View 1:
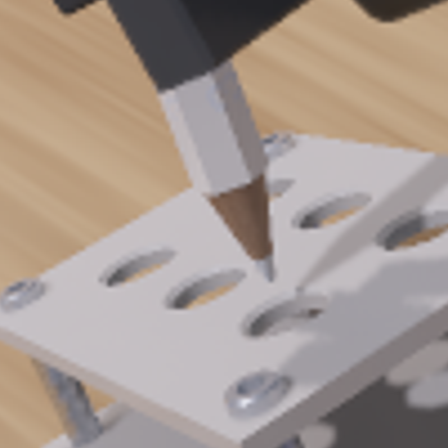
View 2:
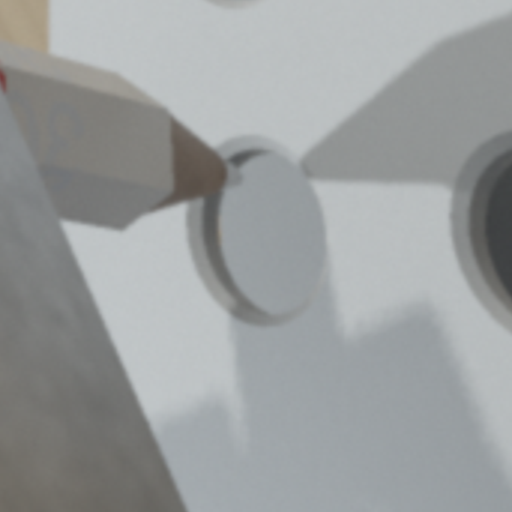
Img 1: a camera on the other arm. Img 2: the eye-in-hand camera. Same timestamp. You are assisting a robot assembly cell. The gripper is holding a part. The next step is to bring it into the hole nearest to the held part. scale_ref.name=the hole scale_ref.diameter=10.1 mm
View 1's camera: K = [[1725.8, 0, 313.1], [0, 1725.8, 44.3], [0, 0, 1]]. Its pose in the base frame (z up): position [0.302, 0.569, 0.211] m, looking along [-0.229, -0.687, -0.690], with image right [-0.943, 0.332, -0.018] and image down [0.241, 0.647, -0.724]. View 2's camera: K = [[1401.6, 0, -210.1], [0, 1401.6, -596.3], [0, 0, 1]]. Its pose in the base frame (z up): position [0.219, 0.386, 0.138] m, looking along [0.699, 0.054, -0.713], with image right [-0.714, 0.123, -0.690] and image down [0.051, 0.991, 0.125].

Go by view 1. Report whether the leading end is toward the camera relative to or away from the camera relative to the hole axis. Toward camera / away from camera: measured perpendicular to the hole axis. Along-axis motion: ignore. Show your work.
View 1: leading end at (271, 280), hole at (286, 311)
View 2: leading end at (237, 177), hole at (255, 227)
Let g be the gap along the axis, d the offset away from view 1's camera, and s the offset to the right in view 1
s ≈ -0.2 mm
In view 1 it looks 3.8 mm out along the axis: 0.93 g + 0.37 d = 3.8
In view 2 it looks -2.8 mm across the axis (down is positive): -0.97 d + 0.25 s = -2.8
Solving: g = 3.0 mm, d = 2.8 mm
Answer: Away
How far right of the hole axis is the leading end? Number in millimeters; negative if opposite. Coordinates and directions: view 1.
-0.2
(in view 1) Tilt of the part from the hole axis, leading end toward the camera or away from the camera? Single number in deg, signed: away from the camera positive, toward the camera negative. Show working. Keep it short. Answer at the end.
If it were straight, the part would be seen about 69° from end-on
It's seen about 70° from end-on
Its rear end leans 70 - 69 = 1° away from the camera, so its leading end points toward the camera
Answer: -1
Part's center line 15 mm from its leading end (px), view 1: (227, 163)
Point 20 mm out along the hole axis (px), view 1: (219, 155)
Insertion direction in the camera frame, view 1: [0.37, 0.90, 0.24]
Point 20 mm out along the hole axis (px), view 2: (62, 184)
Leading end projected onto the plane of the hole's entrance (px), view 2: (263, 184)
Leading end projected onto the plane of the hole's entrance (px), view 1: (281, 303)
